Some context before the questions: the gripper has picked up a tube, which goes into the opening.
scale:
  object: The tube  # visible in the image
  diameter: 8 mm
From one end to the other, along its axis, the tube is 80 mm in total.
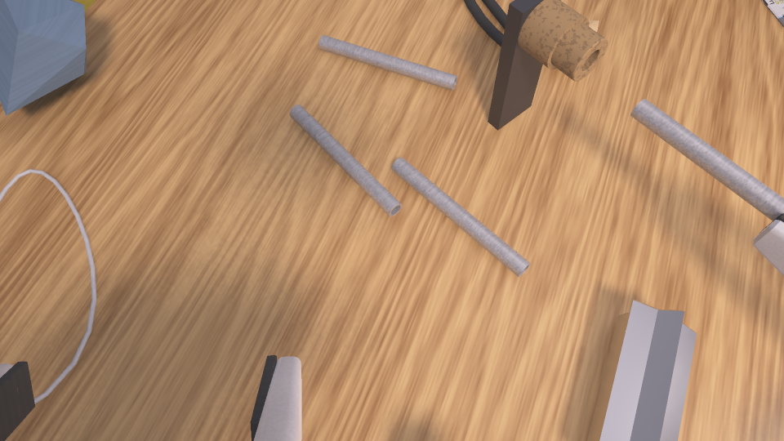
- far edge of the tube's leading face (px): (639, 108)
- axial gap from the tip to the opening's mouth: 26 mm
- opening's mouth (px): (591, 61)
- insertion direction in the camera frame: [-0.64, -0.67, 0.39]
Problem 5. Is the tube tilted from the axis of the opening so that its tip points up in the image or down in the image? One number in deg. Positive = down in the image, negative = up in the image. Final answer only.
0.0
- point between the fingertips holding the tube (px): (778, 215)
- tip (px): (637, 107)
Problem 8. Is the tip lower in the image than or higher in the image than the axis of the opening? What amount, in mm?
4 mm lower
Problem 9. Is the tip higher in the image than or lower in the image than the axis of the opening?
lower
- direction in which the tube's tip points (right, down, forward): [-0.64, -0.67, 0.39]
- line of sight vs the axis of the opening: 71.2°
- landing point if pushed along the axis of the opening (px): (585, 69)
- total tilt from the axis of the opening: 0.0°
